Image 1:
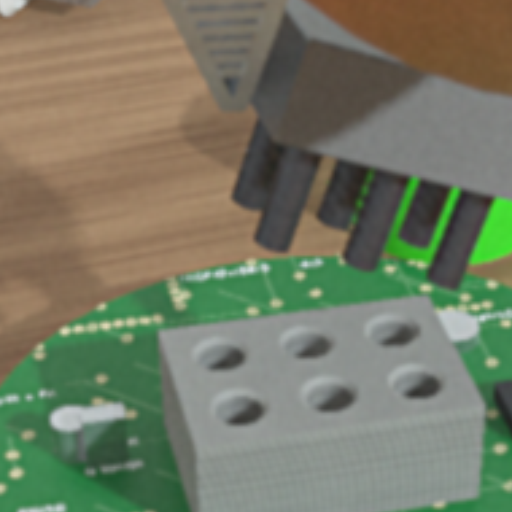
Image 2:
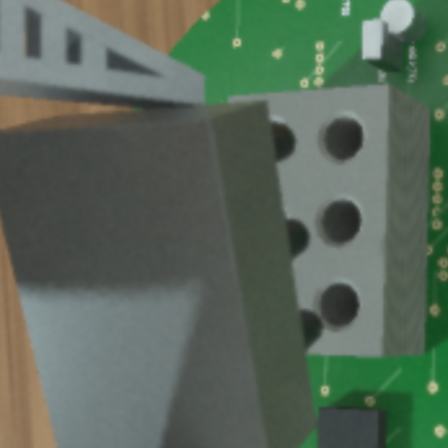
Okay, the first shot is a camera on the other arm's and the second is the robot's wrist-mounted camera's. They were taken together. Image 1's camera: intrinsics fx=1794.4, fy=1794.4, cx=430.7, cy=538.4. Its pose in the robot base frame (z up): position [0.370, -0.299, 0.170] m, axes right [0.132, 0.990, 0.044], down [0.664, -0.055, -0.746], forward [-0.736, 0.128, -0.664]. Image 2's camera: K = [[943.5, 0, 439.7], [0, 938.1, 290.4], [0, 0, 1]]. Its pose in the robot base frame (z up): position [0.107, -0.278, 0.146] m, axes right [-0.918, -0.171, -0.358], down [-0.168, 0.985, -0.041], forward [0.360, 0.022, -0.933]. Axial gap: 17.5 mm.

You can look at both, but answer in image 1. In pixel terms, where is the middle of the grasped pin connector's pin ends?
(345, 242)

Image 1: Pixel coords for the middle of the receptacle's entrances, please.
(318, 367)

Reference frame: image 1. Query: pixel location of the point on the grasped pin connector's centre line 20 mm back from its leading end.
(399, 98)

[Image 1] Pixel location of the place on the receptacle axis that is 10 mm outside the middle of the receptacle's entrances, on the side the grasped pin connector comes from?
(318, 305)

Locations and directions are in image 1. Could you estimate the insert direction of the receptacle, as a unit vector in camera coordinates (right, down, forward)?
[-0.04, 0.75, 0.66]

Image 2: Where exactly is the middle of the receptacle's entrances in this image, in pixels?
(302, 221)

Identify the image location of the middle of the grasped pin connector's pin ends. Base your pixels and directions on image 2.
(248, 237)

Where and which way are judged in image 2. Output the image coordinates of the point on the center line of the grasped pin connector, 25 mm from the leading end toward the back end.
(142, 303)

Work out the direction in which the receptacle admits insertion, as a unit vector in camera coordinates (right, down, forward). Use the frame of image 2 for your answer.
[0.36, 0.04, 0.93]

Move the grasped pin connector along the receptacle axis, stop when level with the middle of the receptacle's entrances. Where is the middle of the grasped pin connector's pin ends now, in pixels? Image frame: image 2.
(315, 249)

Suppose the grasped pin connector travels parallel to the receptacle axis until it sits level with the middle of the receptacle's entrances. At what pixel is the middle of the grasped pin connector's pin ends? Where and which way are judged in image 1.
(343, 353)

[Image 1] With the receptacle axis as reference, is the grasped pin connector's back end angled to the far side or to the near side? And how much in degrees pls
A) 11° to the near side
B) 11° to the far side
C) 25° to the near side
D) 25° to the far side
B

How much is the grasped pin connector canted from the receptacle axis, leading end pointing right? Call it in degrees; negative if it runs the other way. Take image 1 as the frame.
-19

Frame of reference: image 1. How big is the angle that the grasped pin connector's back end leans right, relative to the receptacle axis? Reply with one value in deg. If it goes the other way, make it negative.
19

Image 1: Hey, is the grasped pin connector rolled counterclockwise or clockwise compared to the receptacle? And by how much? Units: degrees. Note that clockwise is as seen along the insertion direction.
0°

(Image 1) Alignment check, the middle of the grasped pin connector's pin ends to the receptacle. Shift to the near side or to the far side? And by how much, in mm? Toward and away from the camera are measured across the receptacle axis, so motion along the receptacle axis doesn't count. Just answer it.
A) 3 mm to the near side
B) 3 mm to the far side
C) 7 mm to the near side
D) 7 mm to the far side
A

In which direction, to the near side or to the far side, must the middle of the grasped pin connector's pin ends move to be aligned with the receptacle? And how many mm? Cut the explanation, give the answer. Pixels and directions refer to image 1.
near side, 3 mm
